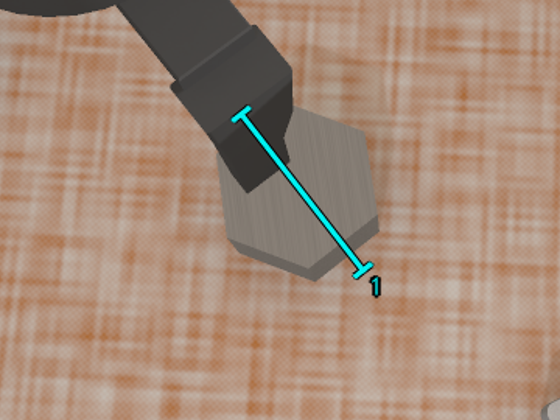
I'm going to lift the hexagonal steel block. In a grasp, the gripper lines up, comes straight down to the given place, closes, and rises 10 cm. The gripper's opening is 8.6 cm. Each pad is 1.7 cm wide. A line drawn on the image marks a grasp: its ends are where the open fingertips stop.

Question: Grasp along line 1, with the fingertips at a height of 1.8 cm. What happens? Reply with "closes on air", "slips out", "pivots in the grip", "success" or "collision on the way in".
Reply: success
